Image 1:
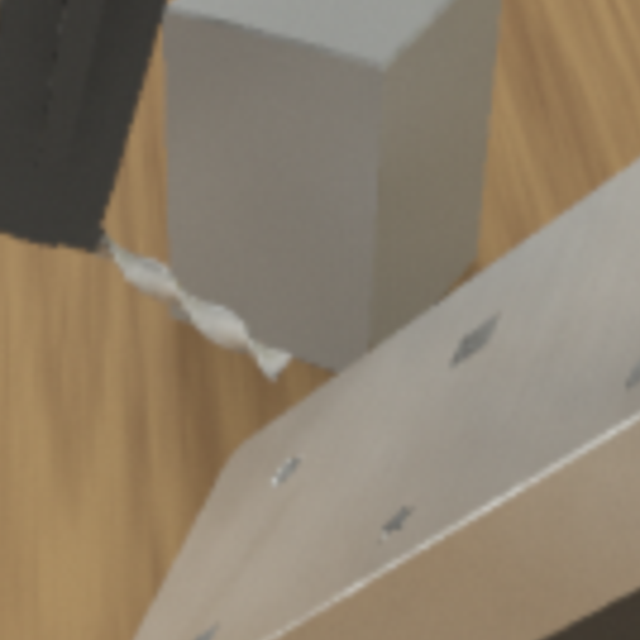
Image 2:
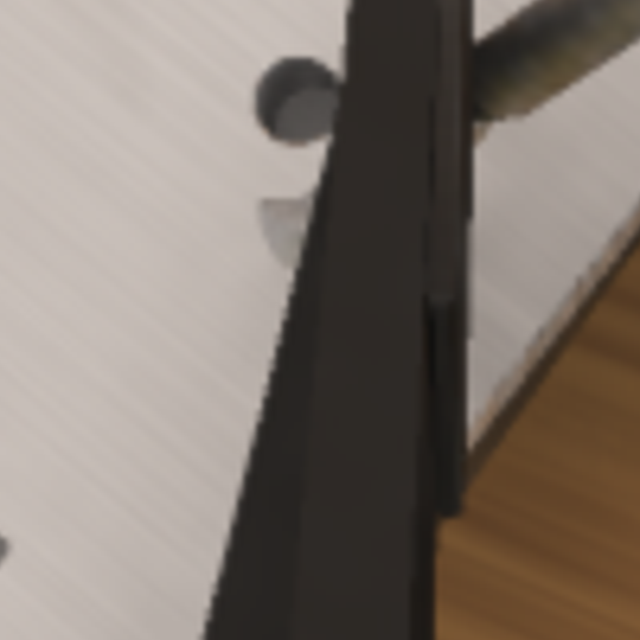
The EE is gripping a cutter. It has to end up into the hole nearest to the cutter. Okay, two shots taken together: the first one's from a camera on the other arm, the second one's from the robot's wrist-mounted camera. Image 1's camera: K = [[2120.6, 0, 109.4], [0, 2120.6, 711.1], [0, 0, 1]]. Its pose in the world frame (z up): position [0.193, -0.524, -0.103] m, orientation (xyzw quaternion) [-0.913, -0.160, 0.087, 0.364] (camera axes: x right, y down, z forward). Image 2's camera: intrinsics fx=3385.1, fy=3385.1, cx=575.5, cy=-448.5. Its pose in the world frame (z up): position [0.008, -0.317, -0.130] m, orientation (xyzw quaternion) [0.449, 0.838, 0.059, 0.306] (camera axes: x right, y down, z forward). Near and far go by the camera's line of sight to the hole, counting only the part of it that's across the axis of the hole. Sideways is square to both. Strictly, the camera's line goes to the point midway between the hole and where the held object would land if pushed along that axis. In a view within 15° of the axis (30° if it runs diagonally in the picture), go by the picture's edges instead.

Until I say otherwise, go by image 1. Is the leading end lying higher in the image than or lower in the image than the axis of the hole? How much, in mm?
Higher, 7.9 mm
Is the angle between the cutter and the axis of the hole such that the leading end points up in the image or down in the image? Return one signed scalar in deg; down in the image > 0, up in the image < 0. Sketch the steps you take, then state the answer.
Leading end at (281, 367)
20 mm back along its center line: (140, 270)
If it were straight, that would be at (154, 244)
The difference has a component of 27.5 px down in the image
At about 9.04 px/mm, that's 27.5 / 9.04 = 3.0 mm
Its rear end leans asin(3.0 / 20) = 9° that way, so its leading end points up in the image
So: -9
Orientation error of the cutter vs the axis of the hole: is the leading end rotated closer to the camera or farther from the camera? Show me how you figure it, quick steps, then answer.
If it were straight, the cutter would be seen about 77° from end-on
It's seen about 102° from end-on
Its rear end leans 102 - 77 = 25° farther from the camera, so its leading end points closer to the camera
So: Closer
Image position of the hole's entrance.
(286, 469)
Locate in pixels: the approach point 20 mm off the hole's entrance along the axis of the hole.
(161, 351)
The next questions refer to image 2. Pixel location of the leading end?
(279, 233)
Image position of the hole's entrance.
(298, 99)
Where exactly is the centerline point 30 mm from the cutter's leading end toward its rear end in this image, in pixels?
(520, 65)
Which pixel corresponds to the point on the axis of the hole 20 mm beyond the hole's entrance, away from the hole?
(266, 46)
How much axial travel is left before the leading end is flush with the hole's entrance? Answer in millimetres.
8.7 mm
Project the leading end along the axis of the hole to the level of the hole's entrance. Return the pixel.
(293, 248)
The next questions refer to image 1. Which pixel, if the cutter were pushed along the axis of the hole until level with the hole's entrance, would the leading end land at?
(335, 419)
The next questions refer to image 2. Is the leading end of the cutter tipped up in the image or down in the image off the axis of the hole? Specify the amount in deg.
Down, 9°
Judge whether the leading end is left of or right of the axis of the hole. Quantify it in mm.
Left, 0.1 mm
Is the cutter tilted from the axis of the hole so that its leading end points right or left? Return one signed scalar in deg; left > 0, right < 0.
25
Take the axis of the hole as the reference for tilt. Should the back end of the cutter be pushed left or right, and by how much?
Left, 25°
